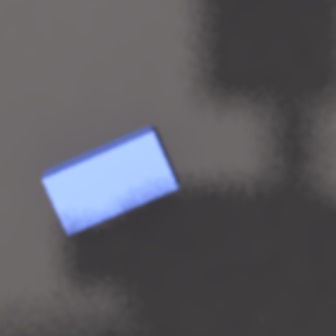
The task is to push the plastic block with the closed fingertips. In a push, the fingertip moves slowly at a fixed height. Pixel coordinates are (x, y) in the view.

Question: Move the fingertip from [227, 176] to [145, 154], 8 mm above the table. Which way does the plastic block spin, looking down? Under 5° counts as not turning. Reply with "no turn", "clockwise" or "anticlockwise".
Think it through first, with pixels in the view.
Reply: In the view, it goes mostly left.
The center of mass is at [109, 179].
The push's line passes above the center of mass.
Pushing left, above the center of mass, turns it counterclockwise.
Answer: anticlockwise
